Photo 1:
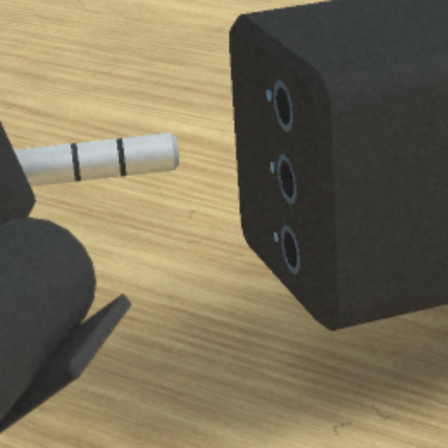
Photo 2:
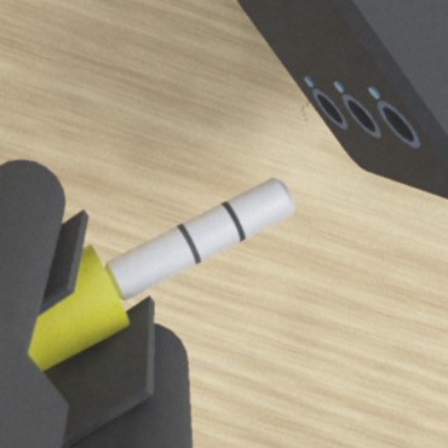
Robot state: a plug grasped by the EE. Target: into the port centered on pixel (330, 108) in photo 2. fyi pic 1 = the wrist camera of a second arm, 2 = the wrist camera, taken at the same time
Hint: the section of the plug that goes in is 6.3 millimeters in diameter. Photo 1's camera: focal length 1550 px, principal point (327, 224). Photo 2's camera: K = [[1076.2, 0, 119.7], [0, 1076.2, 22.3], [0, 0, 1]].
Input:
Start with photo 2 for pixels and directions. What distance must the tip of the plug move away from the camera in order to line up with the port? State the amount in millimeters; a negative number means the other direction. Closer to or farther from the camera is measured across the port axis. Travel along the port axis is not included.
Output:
21.2

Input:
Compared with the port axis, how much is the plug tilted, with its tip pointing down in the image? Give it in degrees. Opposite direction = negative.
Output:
12

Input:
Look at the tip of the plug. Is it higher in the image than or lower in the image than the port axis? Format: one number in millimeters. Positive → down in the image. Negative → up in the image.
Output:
6.2
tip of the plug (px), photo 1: (177, 151)
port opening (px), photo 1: (290, 249)
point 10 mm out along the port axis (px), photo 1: (237, 260)
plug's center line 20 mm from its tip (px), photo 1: (57, 164)
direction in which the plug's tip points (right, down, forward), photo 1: [0.98, -0.12, 0.15]
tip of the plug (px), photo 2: (287, 193)
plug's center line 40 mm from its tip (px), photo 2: (48, 315)
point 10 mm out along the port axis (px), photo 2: (286, 144)
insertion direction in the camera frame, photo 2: [0.79, -0.60, 0.15]
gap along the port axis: 19.0 mm
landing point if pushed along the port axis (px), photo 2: (381, 116)
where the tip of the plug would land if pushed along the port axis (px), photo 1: (283, 131)

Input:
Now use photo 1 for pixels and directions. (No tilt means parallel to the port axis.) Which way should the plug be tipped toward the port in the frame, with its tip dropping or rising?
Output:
rising
